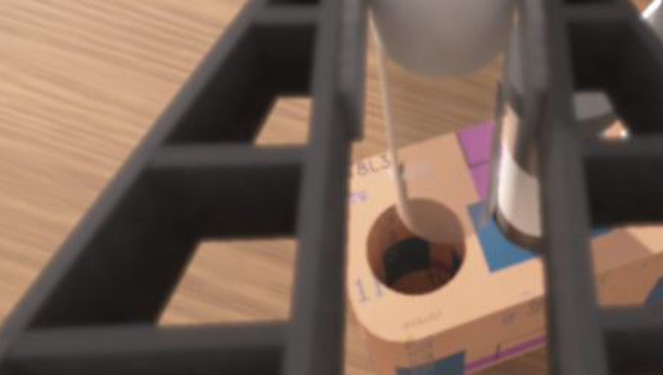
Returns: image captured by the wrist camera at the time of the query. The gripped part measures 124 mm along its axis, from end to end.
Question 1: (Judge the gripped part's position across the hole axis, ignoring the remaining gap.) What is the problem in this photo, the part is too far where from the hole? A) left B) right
B

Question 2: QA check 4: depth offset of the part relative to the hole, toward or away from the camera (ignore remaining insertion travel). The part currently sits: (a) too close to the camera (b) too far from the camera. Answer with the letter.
a

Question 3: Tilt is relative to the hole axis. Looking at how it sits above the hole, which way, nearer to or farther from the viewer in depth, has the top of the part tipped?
Away from the viewer

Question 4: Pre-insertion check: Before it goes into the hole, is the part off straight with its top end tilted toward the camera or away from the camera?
Its top end is tilted 2° away from the camera.
